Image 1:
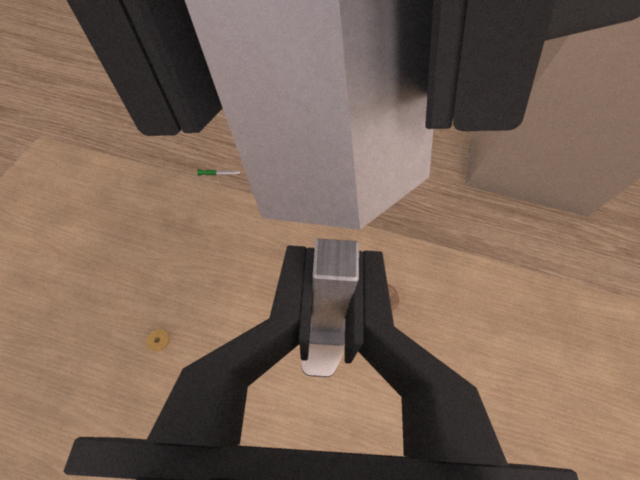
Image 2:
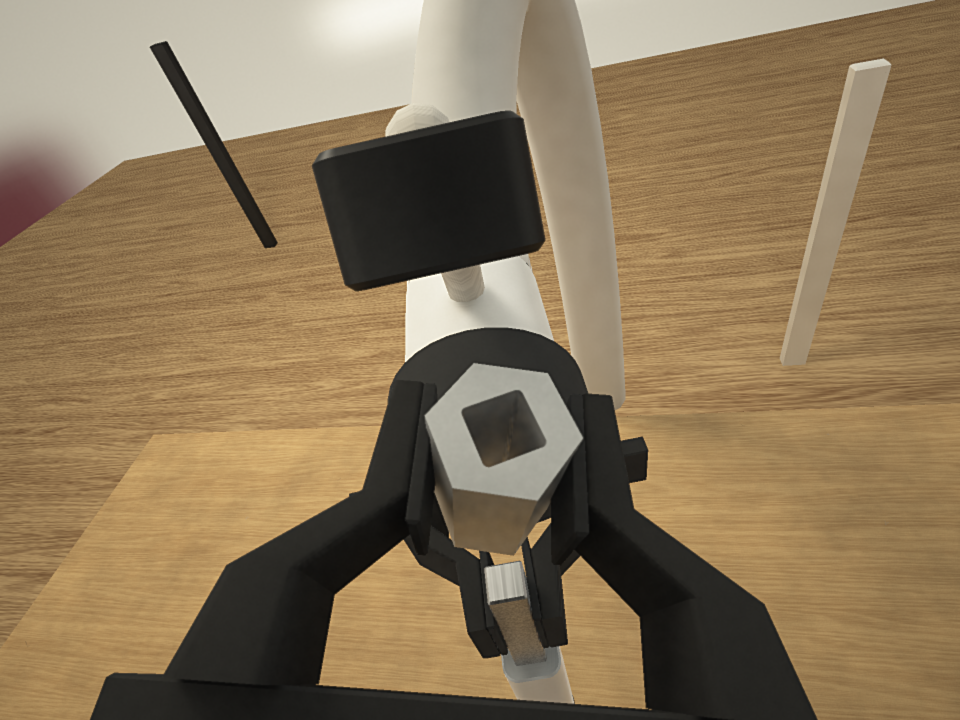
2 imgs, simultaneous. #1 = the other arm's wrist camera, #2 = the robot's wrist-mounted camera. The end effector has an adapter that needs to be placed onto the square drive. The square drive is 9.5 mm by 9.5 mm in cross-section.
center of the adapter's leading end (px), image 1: (335, 173)
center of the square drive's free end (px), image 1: (336, 257)
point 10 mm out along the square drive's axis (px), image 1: (340, 234)
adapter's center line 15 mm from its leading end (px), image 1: (317, 45)
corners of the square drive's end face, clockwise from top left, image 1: (318, 239), (356, 241), (356, 277), (315, 274)
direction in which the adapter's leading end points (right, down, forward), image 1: [0.15, 0.71, 0.69]
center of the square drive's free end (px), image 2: (504, 581)
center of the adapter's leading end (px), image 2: (490, 500)
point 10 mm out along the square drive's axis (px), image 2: (497, 562)
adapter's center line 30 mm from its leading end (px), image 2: (500, 443)
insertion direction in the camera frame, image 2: [0.19, 0.72, 0.67]
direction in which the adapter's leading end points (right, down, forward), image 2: [-0.03, 0.53, 0.85]
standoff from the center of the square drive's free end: 31 mm
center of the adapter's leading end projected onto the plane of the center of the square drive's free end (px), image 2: (512, 568)
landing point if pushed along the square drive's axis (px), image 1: (324, 268)

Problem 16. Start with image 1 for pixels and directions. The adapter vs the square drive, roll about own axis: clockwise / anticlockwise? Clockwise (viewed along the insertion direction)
anticlockwise

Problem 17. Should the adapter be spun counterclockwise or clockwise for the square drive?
Clockwise

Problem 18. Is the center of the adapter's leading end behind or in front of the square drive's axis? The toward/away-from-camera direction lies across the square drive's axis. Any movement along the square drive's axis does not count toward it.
in front

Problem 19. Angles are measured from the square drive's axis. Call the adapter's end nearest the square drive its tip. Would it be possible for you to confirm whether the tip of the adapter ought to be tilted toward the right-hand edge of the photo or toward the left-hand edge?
It ought to be tilted toward the left-hand edge.

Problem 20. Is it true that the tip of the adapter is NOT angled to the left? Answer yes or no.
yes

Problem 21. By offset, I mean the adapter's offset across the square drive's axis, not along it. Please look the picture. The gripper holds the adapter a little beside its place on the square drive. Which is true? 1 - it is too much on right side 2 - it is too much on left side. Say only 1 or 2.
2

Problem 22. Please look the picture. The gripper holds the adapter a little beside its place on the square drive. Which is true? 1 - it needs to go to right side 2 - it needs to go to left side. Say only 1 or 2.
1

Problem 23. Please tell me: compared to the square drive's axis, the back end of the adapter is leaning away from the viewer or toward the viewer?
away

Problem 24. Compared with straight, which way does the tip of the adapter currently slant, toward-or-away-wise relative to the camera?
Toward the camera
